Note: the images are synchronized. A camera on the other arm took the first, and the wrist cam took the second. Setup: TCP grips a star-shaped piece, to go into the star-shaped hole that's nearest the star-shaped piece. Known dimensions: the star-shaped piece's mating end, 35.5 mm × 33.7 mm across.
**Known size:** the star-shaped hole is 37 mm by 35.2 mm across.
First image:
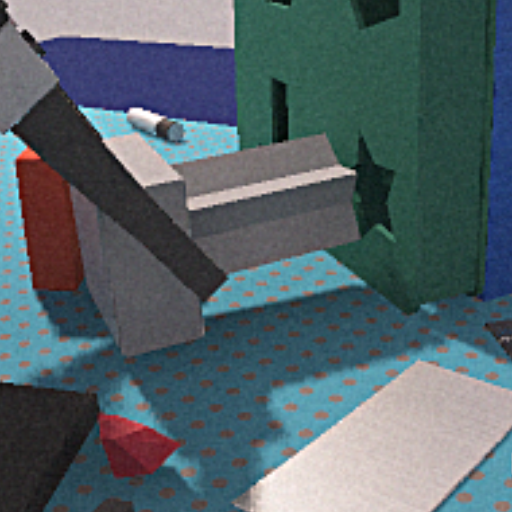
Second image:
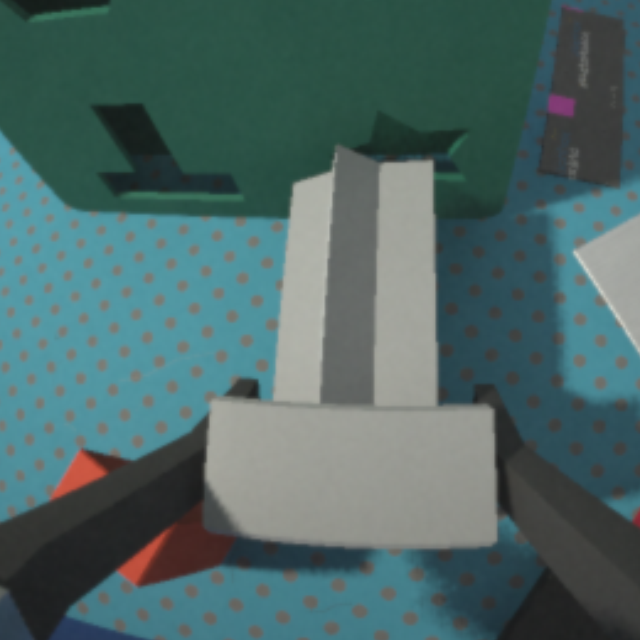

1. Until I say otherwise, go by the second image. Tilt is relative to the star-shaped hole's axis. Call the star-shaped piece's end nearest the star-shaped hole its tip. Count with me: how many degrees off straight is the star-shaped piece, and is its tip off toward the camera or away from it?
3 degrees, toward the camera.
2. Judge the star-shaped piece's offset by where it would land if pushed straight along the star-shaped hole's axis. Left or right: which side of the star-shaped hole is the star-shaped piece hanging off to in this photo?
left
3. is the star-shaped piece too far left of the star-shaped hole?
yes
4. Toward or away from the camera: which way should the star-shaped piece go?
Toward the camera
